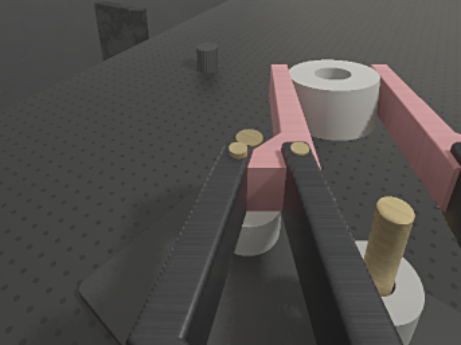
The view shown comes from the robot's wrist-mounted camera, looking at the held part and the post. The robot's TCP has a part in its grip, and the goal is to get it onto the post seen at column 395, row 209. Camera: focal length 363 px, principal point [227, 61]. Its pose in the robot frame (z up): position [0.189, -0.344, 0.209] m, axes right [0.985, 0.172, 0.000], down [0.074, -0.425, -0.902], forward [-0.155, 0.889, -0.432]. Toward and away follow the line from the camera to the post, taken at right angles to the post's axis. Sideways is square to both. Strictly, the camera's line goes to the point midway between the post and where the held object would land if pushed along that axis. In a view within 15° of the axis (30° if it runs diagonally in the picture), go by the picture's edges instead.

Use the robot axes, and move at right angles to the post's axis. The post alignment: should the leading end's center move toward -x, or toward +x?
+x
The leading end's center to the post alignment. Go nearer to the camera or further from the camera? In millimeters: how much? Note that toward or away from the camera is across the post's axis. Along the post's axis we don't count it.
Nearer, 19.1 mm
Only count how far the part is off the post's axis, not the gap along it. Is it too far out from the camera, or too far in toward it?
Too far out from the camera, 19.1 mm.
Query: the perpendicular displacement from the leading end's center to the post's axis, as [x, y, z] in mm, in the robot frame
[20.5, -25.4, 0.0]
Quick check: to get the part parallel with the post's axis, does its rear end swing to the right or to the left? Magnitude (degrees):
Right, 6 deg
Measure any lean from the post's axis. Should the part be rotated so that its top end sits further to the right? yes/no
yes
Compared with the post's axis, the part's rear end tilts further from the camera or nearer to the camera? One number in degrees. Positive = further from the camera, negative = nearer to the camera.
5
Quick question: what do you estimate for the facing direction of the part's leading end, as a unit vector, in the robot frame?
[0.07, -0.12, -0.99]
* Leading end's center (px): [330, 119]
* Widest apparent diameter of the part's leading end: 88 px
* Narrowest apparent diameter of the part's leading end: 39 px
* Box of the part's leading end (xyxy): [288, 101, 375, 141]
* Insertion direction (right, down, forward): [0.00, 0.90, 0.43]
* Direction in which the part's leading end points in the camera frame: [0.05, 0.95, 0.31]
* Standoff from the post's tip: 15.9 mm
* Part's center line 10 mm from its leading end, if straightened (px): [333, 96]
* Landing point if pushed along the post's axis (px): [325, 152]
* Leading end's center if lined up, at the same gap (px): [405, 172]
